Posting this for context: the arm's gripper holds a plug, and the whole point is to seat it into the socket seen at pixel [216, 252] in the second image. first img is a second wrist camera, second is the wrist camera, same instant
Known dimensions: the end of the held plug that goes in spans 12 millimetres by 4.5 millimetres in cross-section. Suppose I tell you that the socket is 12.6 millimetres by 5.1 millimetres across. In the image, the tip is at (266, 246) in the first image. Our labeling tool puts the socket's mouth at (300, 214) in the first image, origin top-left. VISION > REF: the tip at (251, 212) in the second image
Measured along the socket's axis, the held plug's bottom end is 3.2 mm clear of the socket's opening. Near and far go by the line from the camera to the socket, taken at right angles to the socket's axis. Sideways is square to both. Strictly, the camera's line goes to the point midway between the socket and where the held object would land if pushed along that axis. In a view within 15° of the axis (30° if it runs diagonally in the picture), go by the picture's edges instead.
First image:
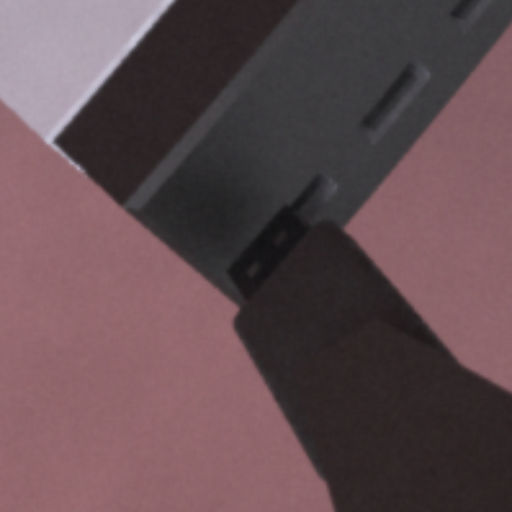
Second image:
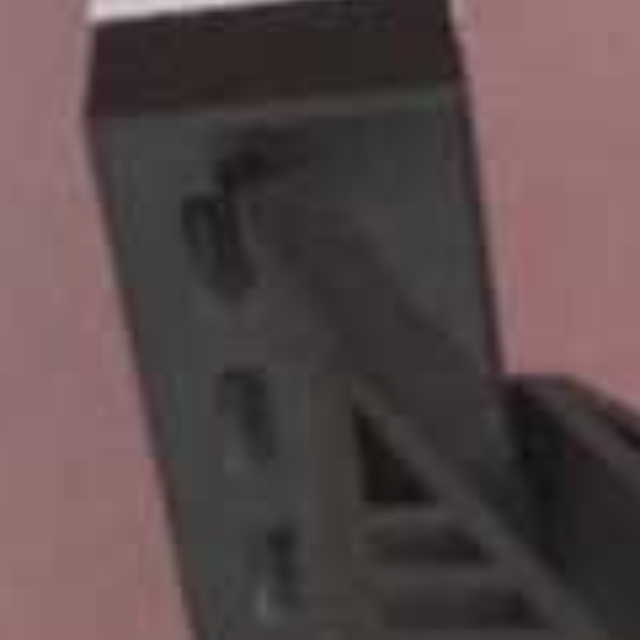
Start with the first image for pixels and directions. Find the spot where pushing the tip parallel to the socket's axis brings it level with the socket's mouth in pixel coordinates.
(253, 235)

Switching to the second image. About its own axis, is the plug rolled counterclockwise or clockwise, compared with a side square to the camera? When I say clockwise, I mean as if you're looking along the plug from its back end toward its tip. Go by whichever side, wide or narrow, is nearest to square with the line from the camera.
Clockwise

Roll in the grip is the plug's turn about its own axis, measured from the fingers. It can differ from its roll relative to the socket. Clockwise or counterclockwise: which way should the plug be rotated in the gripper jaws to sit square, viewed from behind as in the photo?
Clockwise

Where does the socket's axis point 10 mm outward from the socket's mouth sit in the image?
(215, 316)

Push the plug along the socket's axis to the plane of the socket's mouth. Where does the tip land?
(251, 193)

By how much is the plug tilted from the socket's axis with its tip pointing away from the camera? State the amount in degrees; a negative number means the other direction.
10

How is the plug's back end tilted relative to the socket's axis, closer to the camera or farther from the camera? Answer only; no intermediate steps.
Closer

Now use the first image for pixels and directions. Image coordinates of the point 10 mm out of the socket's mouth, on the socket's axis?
(342, 248)

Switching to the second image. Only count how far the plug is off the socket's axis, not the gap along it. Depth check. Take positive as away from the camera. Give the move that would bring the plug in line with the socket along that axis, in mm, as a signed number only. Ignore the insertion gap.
+6.9

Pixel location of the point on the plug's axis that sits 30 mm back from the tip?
(370, 369)

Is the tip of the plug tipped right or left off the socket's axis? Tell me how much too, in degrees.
Left, 16 degrees
